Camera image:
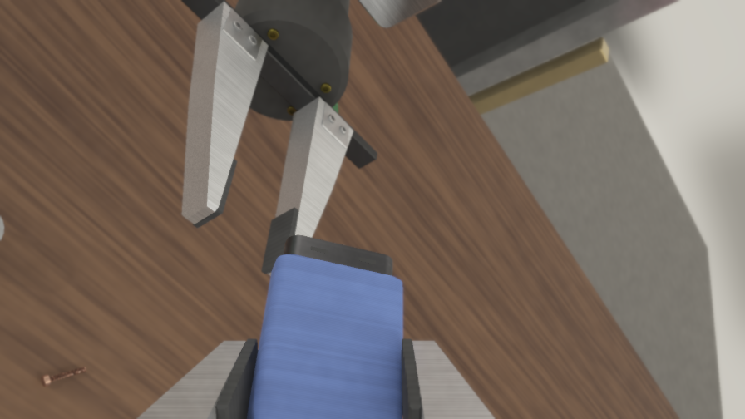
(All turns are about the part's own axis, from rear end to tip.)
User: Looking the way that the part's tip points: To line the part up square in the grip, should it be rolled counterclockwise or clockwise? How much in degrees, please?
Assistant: 19.7° counterclockwise
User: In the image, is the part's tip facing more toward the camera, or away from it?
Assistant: away
